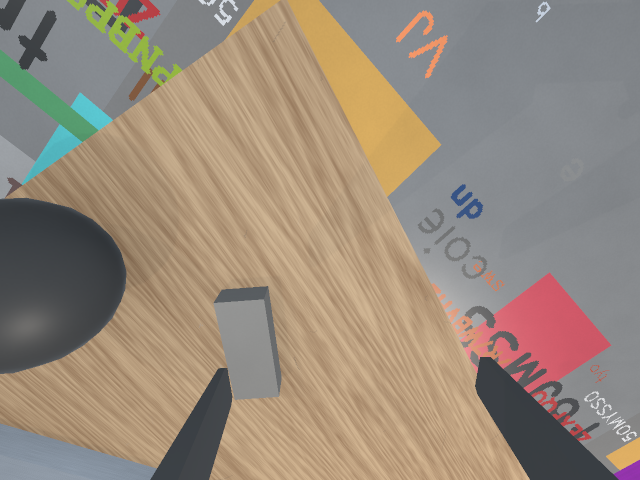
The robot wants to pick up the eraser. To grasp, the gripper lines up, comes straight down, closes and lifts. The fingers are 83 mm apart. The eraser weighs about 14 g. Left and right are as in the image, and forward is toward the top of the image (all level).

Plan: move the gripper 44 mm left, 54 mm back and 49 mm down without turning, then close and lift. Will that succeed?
Yes.

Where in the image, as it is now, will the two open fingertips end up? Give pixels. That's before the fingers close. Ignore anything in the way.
(185, 389) and (335, 382)

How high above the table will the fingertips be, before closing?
4 mm

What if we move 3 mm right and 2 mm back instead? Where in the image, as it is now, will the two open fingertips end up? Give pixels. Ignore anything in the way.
(238, 387) and (484, 376)
